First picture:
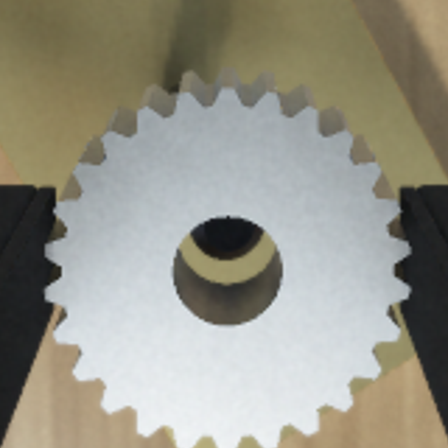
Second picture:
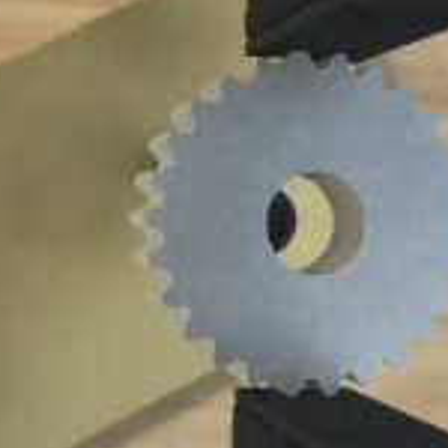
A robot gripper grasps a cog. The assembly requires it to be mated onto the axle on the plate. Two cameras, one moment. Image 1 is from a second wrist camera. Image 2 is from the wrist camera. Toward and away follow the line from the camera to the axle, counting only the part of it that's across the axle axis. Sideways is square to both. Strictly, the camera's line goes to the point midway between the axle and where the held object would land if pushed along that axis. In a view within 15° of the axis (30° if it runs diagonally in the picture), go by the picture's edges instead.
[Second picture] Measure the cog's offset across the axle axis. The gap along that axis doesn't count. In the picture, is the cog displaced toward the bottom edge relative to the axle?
No
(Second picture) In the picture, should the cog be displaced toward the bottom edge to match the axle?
Yes
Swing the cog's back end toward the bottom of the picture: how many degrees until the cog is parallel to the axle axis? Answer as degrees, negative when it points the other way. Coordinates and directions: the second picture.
6.8
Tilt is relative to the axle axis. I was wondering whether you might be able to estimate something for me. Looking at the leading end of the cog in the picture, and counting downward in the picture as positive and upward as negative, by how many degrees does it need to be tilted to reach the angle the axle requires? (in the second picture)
-6.8°
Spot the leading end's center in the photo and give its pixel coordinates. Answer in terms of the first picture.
(227, 233)
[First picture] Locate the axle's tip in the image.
(229, 226)
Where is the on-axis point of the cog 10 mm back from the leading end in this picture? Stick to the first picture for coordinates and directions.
(227, 266)
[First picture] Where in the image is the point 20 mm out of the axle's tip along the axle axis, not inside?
(255, 292)
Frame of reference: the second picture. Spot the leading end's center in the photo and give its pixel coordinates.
(287, 222)
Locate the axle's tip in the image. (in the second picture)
(264, 223)
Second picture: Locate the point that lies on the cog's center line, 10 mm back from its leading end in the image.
(313, 223)
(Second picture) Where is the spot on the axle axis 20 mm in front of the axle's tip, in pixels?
(311, 249)
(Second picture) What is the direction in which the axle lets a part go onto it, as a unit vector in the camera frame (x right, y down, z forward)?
[-0.23, -0.13, 0.96]
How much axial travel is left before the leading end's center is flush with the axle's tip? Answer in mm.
6.0 mm
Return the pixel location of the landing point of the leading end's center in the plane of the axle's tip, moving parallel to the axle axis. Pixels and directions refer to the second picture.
(274, 216)
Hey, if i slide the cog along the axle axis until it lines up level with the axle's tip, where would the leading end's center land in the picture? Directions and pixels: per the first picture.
(221, 216)
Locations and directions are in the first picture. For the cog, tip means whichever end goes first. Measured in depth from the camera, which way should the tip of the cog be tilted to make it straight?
Toward the camera
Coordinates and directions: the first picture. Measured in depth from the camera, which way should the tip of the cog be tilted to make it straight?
Toward the camera
